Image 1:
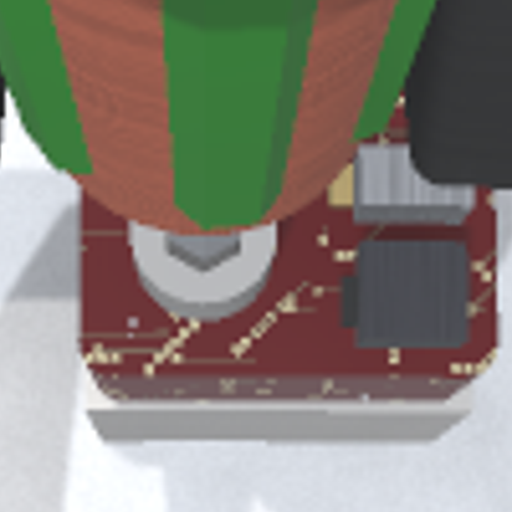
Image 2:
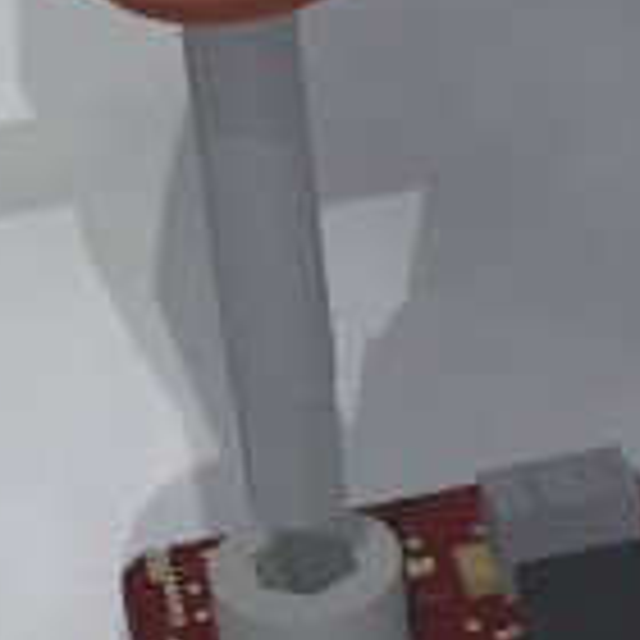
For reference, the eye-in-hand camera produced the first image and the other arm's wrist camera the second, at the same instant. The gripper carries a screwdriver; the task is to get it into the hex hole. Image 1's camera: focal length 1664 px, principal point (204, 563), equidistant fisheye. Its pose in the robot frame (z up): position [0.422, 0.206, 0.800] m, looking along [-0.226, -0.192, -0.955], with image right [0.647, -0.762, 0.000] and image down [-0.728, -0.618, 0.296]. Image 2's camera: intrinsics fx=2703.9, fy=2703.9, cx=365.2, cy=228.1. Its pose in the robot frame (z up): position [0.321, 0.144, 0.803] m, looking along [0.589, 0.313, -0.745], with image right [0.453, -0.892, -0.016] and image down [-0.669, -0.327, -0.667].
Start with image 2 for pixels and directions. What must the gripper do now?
It's lined up and straight, so slide it straight in.
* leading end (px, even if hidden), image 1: (204, 221)
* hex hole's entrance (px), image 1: (203, 231)
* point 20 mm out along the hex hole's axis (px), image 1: (203, 176)
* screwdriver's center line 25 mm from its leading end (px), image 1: (204, 143)
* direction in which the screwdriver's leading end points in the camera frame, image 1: [0.00, 0.02, 1.00]
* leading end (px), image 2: (298, 505)
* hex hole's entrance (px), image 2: (304, 562)
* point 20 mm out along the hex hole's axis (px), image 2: (272, 309)
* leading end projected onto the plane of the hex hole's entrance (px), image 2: (306, 563)
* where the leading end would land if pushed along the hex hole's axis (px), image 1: (204, 233)
